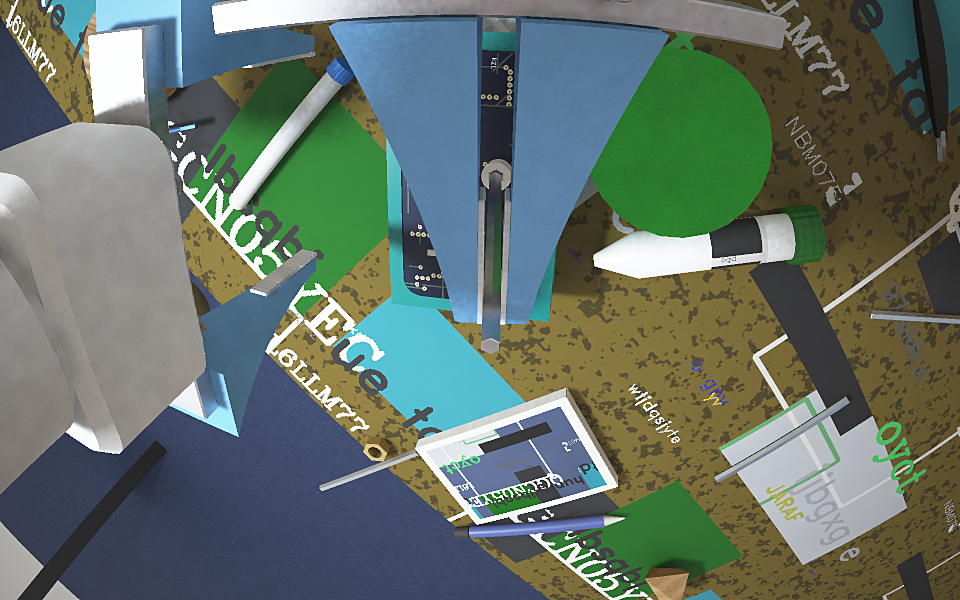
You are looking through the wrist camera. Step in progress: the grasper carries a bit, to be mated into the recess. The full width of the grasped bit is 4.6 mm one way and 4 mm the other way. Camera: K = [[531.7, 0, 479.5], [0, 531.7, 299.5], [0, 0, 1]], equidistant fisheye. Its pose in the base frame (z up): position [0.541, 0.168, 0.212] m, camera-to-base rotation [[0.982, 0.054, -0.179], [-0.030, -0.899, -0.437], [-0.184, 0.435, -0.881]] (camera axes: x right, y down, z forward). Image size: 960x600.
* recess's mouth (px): (495, 177)
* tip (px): (495, 177)
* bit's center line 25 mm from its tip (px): (494, 212)
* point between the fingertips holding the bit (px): (491, 316)
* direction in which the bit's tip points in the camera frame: [0.04, -0.61, 0.79]
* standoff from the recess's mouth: 1.0 mm
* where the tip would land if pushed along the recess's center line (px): (495, 177)
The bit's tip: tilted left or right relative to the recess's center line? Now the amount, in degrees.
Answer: 8° left
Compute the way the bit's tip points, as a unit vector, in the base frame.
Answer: [-0.14, 0.20, -0.97]
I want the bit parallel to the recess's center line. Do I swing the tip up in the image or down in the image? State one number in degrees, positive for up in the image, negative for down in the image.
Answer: -11
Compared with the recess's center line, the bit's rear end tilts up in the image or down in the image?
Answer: down
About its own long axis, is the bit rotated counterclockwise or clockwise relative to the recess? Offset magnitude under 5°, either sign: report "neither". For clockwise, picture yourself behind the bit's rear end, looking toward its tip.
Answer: neither
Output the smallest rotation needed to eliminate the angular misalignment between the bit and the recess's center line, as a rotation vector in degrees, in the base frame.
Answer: [-11, -8, 0]
